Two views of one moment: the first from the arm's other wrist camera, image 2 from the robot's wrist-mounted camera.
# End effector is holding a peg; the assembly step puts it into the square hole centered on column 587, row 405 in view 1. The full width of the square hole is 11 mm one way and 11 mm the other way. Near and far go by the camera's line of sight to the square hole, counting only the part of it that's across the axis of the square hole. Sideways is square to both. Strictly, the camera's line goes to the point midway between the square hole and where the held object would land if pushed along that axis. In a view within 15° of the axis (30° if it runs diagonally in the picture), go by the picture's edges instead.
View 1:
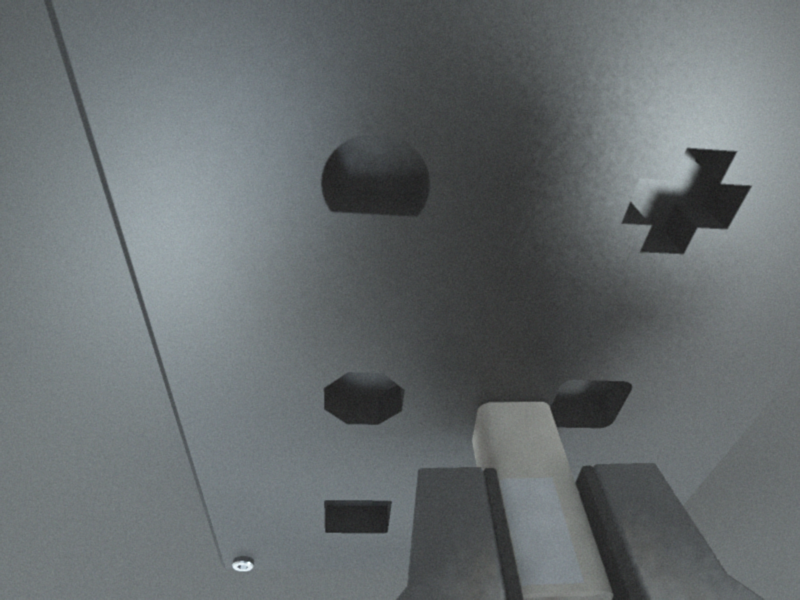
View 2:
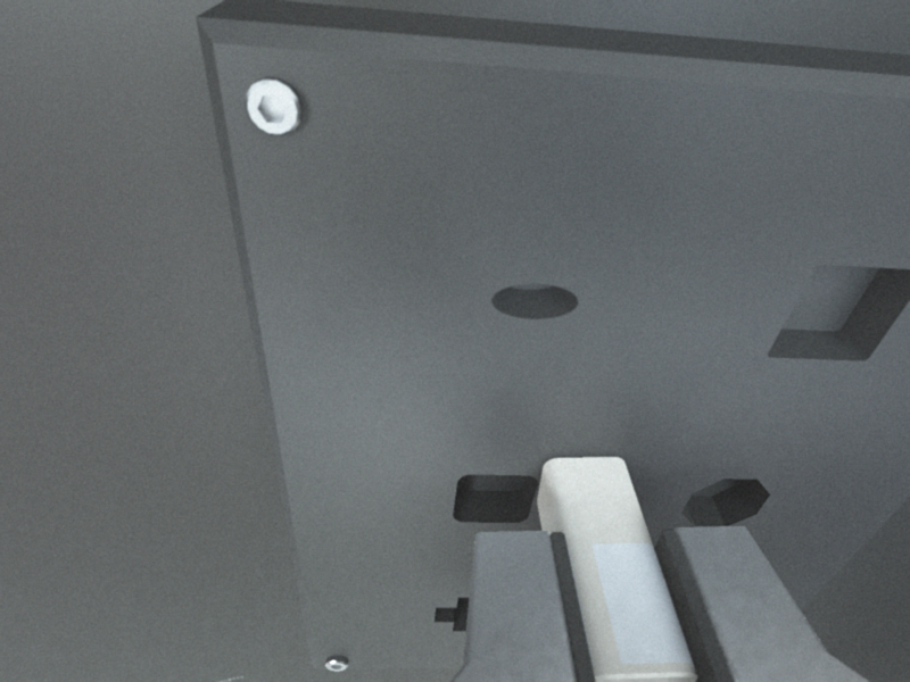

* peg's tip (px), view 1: [509, 423]
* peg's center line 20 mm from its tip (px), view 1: [543, 557]
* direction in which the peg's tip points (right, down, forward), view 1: [-0.04, -0.63, 0.78]
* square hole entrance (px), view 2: [494, 499]
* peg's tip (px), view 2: [579, 481]
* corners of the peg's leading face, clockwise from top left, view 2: [544, 456], [626, 455], [611, 504], [535, 506]
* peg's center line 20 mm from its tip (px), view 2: [617, 634]
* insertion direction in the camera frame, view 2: [-0.04, -0.63, 0.78]
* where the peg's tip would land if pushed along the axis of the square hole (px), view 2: [579, 480]
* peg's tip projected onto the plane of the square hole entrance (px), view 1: [509, 422]
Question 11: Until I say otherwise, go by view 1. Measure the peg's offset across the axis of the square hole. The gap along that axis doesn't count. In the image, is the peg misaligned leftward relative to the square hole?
Yes
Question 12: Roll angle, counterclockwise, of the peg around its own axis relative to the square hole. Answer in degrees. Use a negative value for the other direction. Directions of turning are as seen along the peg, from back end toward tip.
4
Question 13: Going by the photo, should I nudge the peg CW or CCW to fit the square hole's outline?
Nudge it 4° CW.
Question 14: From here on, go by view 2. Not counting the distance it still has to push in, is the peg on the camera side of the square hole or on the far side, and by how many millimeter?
On the camera side, 1 mm.
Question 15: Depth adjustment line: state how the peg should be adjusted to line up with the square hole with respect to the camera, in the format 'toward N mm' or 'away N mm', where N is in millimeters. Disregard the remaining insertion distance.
away 1 mm
